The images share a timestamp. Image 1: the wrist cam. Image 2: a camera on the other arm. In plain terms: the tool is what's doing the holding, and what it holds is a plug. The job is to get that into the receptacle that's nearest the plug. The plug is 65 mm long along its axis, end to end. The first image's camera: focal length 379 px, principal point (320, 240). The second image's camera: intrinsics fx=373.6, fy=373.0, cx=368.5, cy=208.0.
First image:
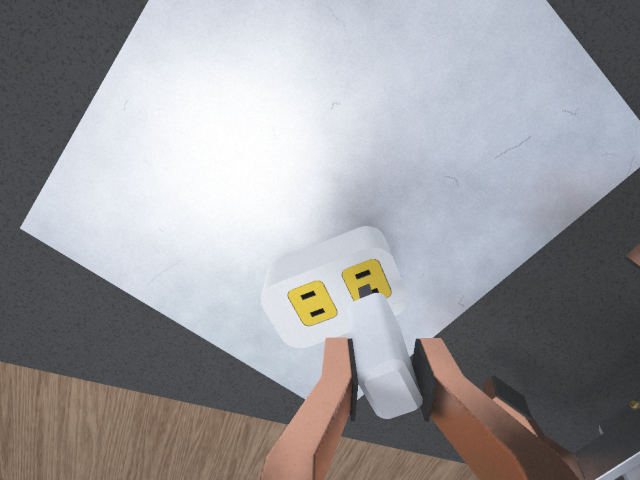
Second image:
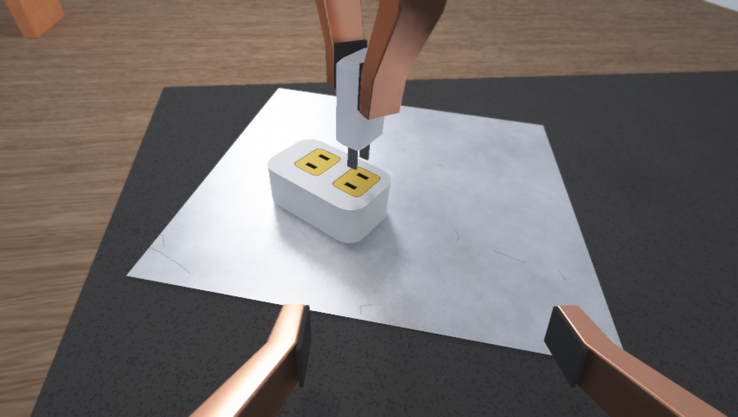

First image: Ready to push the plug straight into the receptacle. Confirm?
No. Turn the plug 2 degrees clockwise, as seen from its tail end. Move the plug 0.5 mm to the right and 0.9 mm away from the viewer. Then slide it straight in.

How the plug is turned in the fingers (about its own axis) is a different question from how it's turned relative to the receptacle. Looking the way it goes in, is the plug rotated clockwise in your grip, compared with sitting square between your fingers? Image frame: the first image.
No

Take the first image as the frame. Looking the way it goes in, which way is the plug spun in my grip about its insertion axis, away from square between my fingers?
Counterclockwise
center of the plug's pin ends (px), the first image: (368, 295)
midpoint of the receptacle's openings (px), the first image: (367, 283)
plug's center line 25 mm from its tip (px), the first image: (375, 326)
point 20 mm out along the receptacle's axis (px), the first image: (372, 305)
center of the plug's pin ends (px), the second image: (358, 163)
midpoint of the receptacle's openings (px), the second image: (356, 181)
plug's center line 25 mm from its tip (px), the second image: (360, 127)
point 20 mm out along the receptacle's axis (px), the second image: (358, 154)
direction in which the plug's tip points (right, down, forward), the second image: [-0.07, 0.74, 0.67]
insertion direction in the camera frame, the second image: [-0.07, 0.74, 0.67]
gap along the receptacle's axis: 13.0 mm
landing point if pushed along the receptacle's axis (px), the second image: (357, 180)
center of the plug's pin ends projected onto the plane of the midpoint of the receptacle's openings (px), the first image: (365, 282)
